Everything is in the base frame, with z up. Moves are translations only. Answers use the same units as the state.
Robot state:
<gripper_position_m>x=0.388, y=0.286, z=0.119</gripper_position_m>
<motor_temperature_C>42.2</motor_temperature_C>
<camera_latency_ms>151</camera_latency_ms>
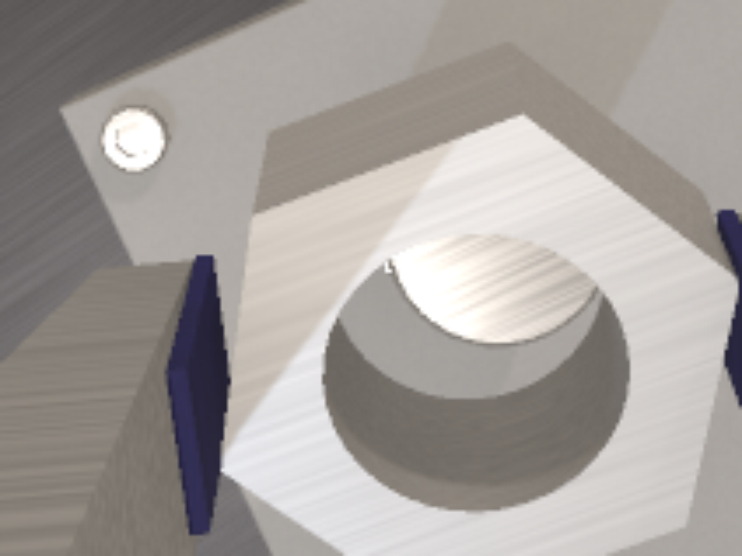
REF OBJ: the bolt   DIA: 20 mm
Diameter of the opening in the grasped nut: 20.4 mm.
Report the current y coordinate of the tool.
0.286
